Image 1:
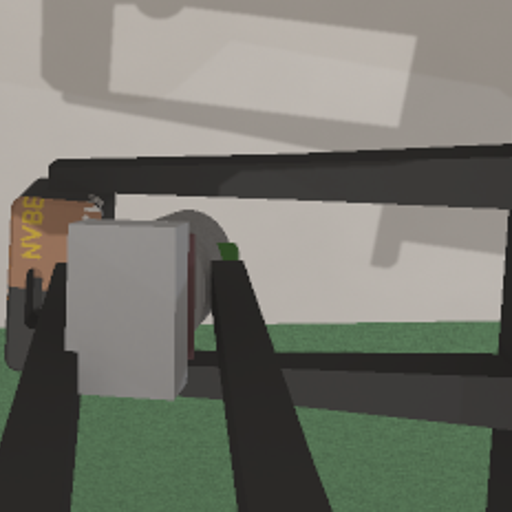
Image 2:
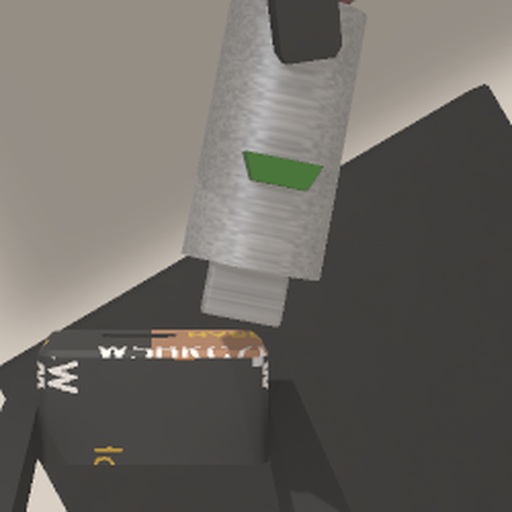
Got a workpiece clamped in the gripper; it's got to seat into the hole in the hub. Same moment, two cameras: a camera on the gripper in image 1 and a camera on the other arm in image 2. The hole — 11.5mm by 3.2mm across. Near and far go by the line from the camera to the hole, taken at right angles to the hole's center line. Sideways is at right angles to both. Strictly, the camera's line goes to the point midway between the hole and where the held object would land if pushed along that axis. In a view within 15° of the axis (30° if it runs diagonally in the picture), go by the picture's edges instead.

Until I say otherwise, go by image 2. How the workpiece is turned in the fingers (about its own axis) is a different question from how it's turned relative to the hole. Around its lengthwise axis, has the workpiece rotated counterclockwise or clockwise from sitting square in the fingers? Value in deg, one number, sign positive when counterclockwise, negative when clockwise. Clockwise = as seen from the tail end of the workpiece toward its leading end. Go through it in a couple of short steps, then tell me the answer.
Across its leading end, its midline runs from (202, 312) to (277, 326)
Square in the fingers, that would run from (203, 312) to (276, 326)
So it's rolled about 2° clockwise
Final answer: -2
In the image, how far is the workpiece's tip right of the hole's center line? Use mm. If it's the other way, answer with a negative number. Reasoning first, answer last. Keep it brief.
Leading end at (240, 319), hole at (139, 335)
Gap along the axis ≈ 7.6 mm
Pushed straight in, it lands at (240, 381)
Its miss has a component of 99.5 px right
Scale that way ≈ 7.24 px/mm
Offset = 99.5 / 7.24 = 13.7 mm
Final answer: 13.7
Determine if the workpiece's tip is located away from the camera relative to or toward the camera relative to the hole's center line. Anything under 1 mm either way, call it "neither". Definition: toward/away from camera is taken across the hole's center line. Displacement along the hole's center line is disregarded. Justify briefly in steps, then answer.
Image 2: leading end at (240, 319), hole at (139, 335)
Image 1: leading end at (194, 258), hole at (33, 298)
Let g be the gap along the axis, d the offset away from image 2's camera, and s the offset to the right in image 2
s ≈ 13.7 mm
In image 2 it looks 1.9 mm out along the axis: 0.98 g + 0.19 d - 0.01 s = 1.9
In image 1 it looks 18.5 mm across the axis (right is positive): -0.86 d - 0.51 s = 18.5
Solving: g = 7.8 mm, d = -29.6 mm
Final answer: Toward
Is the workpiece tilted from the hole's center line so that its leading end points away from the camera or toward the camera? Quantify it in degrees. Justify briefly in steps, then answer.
If it were straight, the workpiece would be seen about 80° from end-on
It's seen about 85° from end-on
Its tail end leans 85 - 80 = 5° away from the camera, so its leading end points toward the camera
Final answer: Toward, 5 degrees
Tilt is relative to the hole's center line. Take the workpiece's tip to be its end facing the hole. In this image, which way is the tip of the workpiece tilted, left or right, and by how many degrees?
Left, 11 degrees
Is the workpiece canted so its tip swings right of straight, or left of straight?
Left
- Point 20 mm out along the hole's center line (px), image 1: (3, 339)
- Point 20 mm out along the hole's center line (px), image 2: (139, 204)
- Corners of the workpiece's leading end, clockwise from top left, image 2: (202, 311), (275, 325), (278, 327), (203, 313)
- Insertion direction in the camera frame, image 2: [0.00, 1.00, -0.01]
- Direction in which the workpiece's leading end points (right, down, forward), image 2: [-0.19, 0.98, -0.08]
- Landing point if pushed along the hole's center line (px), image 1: (199, 246)
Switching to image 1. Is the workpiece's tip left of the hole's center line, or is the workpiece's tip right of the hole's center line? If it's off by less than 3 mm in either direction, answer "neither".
Right
